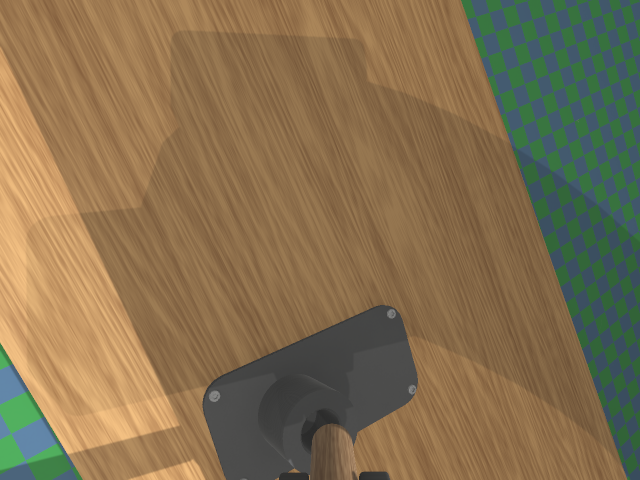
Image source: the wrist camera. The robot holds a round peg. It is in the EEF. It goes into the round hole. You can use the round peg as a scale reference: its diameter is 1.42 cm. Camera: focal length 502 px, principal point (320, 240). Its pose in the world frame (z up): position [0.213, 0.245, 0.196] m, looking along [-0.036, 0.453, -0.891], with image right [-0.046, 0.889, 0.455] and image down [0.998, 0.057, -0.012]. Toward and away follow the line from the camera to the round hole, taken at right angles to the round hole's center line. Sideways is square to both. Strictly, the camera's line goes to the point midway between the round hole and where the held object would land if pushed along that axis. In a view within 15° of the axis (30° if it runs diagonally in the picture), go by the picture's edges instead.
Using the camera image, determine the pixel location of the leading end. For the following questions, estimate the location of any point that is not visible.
(332, 441)
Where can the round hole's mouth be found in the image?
(321, 432)
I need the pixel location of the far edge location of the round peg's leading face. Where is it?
(342, 451)
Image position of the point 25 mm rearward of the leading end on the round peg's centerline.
(333, 473)
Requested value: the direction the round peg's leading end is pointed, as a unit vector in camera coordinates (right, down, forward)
[0.01, 0.02, 1.00]
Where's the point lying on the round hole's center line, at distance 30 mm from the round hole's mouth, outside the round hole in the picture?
(364, 462)
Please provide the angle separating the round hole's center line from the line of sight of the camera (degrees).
33.4°
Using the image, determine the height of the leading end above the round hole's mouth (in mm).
11.0 mm
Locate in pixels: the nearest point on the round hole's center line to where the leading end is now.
(335, 442)
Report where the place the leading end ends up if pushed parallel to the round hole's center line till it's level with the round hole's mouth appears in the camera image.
(318, 431)
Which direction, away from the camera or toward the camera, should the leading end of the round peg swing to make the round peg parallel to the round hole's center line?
toward
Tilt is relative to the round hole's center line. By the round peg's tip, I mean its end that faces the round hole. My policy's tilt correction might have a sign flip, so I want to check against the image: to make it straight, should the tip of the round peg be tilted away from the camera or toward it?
The tip should be tilted toward the camera.
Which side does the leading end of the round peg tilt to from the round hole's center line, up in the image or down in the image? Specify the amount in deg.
up, 16.6°
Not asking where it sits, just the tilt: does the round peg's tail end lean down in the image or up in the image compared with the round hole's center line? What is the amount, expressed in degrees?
down, 16.6°
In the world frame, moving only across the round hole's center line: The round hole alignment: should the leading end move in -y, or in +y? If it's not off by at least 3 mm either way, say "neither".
neither
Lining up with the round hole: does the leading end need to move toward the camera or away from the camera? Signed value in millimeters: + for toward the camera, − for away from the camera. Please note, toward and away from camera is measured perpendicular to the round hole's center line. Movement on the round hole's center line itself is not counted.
-1.5
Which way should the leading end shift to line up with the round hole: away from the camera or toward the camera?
away
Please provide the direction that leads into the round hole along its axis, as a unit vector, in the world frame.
[0.00, 0.00, -1.00]
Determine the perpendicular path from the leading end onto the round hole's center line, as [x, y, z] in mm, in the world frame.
[0.4, 1.6, 0.0]
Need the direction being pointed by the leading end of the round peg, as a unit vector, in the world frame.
[-0.02, 0.46, -0.89]
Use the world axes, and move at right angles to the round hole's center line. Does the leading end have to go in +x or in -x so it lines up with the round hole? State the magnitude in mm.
+x, 0.4 mm
